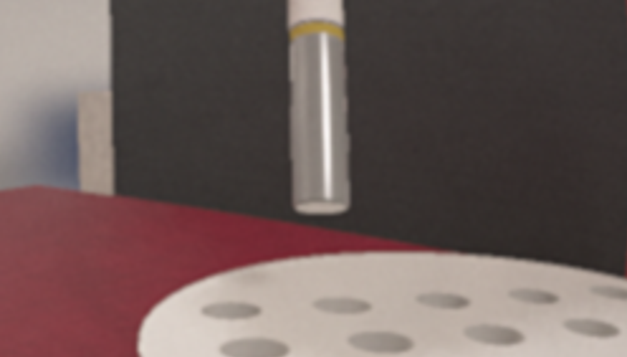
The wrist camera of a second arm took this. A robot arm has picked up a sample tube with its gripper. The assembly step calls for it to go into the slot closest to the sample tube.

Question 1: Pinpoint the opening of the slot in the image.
[341, 305]

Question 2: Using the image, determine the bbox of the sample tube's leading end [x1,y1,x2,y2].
[296, 202, 345, 213]

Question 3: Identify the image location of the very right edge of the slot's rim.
[371, 306]

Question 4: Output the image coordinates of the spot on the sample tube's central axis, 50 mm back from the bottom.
[317, 56]

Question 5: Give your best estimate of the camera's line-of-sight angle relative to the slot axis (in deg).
73.7°

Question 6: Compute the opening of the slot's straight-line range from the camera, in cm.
25.3 cm

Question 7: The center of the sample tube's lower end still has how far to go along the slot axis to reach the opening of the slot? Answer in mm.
32.4 mm

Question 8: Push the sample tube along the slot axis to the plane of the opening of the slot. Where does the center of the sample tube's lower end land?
[317, 309]

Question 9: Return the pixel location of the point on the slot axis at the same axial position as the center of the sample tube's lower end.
[345, 205]

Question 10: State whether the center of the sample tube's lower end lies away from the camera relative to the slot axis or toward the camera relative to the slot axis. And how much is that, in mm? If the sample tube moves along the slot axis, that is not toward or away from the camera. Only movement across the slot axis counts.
Unclear from this view: somewhere between 13.0 mm toward and 1.0 mm toward. A closer look or another angle would help.

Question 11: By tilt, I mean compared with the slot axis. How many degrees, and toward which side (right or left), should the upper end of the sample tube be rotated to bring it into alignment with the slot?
2.4° to the right

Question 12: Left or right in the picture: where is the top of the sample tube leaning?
Left

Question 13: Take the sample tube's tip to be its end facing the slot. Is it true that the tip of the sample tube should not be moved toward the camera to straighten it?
Yes

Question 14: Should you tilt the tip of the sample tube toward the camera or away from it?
away
